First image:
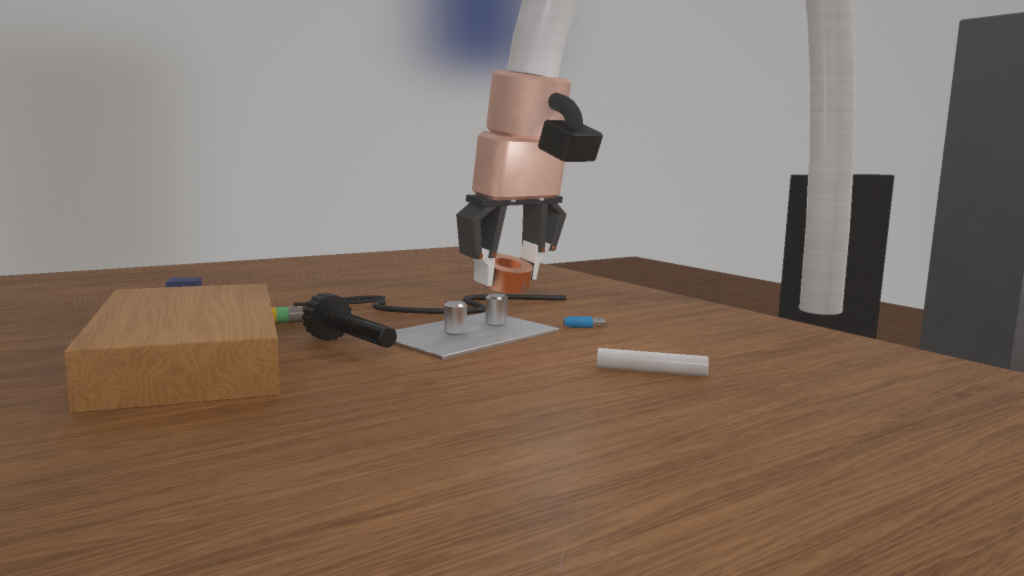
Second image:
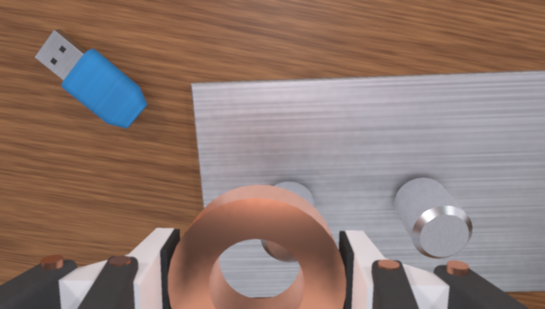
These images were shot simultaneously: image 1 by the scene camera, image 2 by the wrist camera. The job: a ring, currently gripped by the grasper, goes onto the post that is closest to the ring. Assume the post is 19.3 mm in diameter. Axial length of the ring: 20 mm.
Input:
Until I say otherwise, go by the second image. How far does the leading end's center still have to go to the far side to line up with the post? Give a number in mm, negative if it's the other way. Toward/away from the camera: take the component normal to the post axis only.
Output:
-1.2

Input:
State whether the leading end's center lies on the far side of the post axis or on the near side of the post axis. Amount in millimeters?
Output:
far side, 1.2 mm

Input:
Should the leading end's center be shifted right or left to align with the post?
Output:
right

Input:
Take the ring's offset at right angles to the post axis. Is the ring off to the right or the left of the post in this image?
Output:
The left

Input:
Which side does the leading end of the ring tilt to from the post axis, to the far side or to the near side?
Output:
far side

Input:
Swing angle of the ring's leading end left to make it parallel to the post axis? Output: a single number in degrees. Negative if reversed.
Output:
0

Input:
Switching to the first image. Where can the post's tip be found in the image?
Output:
(496, 295)

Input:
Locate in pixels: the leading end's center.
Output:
(503, 283)

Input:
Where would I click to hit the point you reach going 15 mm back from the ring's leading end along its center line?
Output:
(506, 268)

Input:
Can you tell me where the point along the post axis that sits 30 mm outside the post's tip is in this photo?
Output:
(497, 262)

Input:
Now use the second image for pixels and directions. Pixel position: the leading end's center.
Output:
(259, 259)

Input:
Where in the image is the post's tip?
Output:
(290, 240)

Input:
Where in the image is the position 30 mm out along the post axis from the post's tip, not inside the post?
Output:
(292, 301)

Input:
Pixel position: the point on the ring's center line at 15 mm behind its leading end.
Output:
(257, 278)

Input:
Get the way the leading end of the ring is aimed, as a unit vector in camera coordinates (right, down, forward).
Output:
[0.01, -0.10, 0.99]

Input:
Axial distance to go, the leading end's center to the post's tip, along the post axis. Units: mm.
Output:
9.4 mm

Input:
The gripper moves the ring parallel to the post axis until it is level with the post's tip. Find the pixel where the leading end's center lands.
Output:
(261, 242)

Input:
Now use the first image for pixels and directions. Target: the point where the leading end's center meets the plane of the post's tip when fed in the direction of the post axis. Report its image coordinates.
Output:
(503, 293)

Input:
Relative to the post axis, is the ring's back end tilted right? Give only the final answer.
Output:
yes
